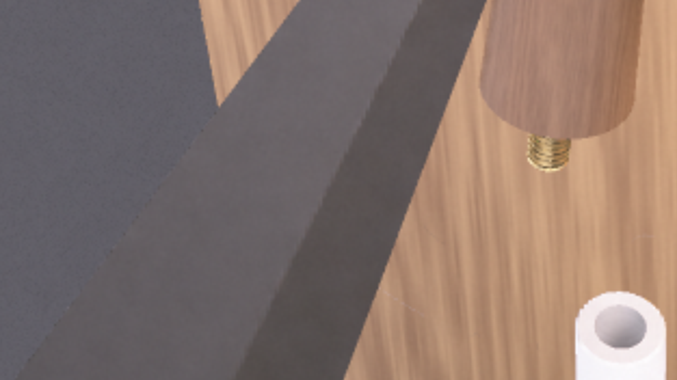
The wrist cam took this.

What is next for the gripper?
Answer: Tilt the held piece's rear end 8° to the left, pivoting on its tip. Shift the held piece 9.5 mm to the right and 8.3 mm nearer to the camera. Then push it straight in.
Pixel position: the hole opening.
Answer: (620, 326)
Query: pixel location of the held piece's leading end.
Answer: (547, 158)
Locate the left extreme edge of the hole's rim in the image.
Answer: (594, 326)
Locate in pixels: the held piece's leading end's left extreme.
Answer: (526, 156)
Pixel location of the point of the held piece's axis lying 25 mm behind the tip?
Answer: (567, 6)
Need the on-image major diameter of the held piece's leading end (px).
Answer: 42 px
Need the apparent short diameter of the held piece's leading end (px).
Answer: 28 px
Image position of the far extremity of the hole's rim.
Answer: (619, 304)
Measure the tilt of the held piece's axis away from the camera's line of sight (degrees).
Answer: 50°
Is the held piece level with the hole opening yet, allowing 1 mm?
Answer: No
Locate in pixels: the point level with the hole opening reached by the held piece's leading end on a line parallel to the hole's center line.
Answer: (553, 279)
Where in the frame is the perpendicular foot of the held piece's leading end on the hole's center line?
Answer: (619, 201)
